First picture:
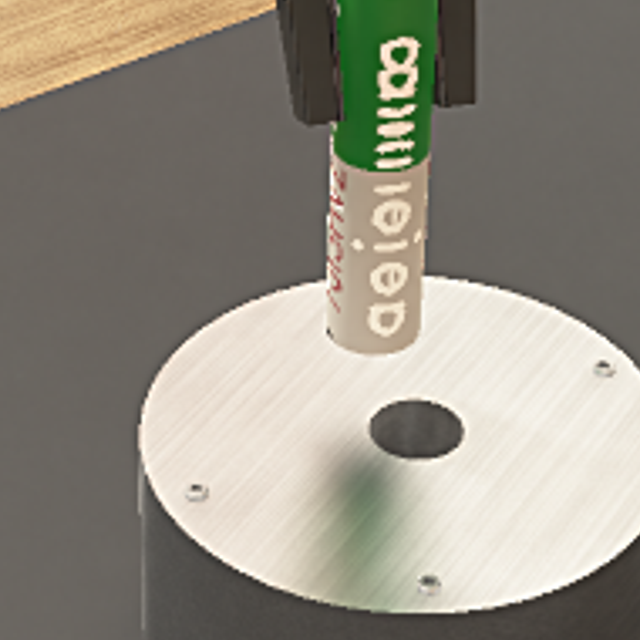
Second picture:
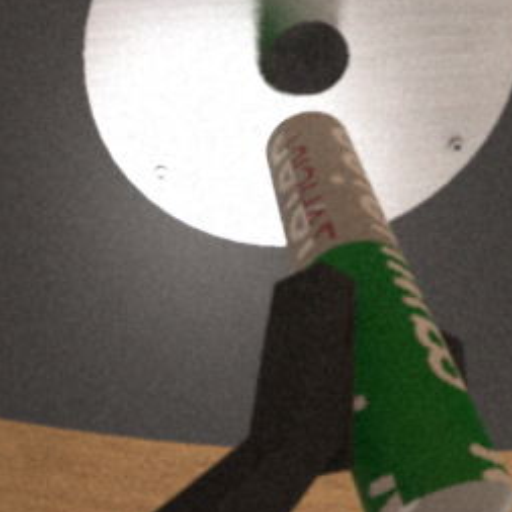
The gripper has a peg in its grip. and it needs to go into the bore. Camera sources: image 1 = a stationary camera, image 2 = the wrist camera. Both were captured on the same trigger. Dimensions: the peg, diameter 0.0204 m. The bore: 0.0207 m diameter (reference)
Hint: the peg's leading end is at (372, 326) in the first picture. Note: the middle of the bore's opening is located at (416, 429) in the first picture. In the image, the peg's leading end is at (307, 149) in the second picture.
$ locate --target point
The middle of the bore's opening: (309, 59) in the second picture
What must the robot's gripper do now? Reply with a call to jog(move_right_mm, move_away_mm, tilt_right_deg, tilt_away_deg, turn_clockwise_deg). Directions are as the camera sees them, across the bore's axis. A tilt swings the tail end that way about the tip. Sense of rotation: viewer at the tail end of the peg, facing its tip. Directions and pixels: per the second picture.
jog(7.6, -11.8, 0, 0, 0)

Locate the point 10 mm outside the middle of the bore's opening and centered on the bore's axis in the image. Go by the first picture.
(418, 392)

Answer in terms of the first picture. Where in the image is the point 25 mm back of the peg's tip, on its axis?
(377, 230)

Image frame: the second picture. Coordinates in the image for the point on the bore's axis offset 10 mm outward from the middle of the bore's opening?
(316, 77)

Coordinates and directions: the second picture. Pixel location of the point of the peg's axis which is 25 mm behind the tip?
(329, 213)

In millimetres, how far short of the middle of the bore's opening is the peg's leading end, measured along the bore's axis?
19.7 mm

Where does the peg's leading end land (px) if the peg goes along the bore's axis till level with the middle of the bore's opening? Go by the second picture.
(294, 108)

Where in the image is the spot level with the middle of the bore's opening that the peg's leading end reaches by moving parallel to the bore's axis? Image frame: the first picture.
(369, 400)

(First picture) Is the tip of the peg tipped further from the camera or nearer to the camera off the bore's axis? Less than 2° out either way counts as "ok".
ok

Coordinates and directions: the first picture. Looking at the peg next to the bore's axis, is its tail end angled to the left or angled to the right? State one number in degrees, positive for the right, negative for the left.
0

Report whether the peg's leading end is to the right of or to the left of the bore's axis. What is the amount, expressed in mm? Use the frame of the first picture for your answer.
Left, 10.5 mm
